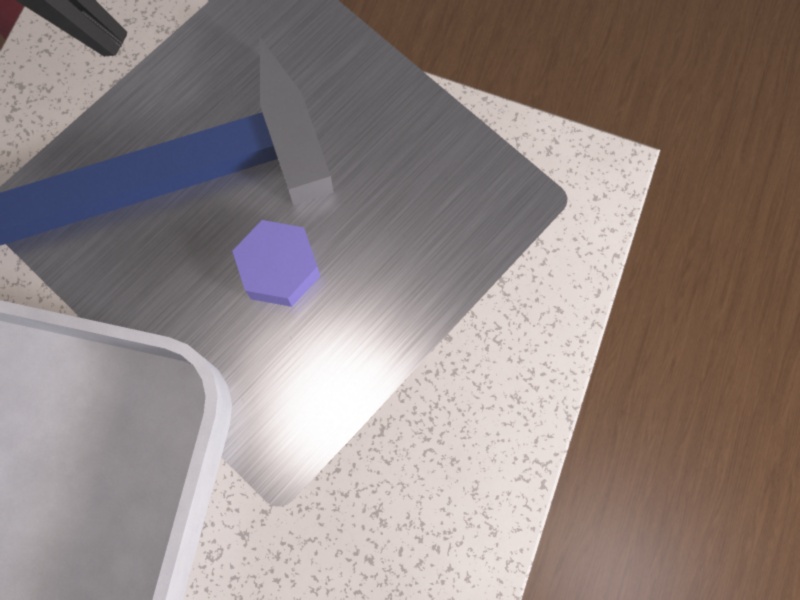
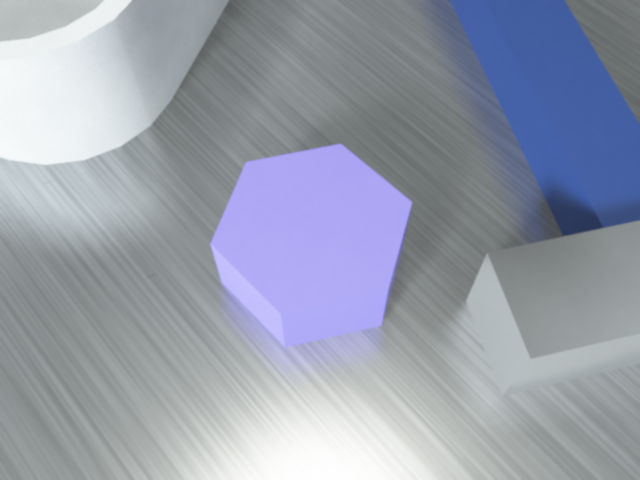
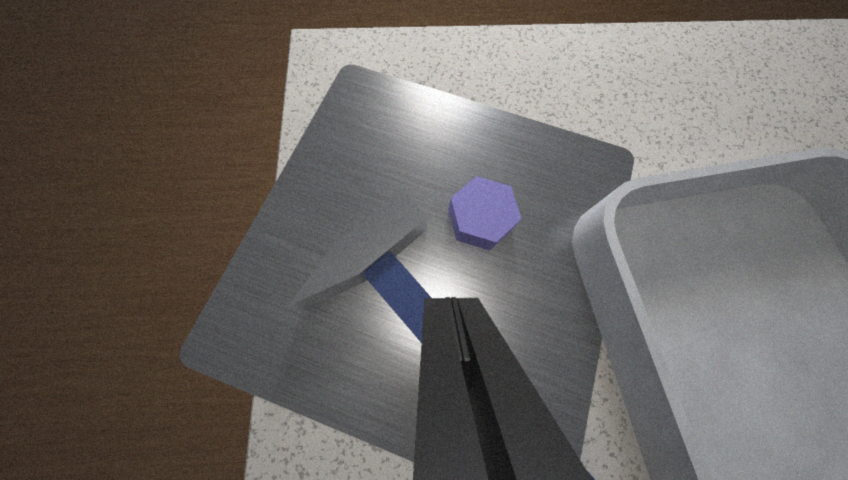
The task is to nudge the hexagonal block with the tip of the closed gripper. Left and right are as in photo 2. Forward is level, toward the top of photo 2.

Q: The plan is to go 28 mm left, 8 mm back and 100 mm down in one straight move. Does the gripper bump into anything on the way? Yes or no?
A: No
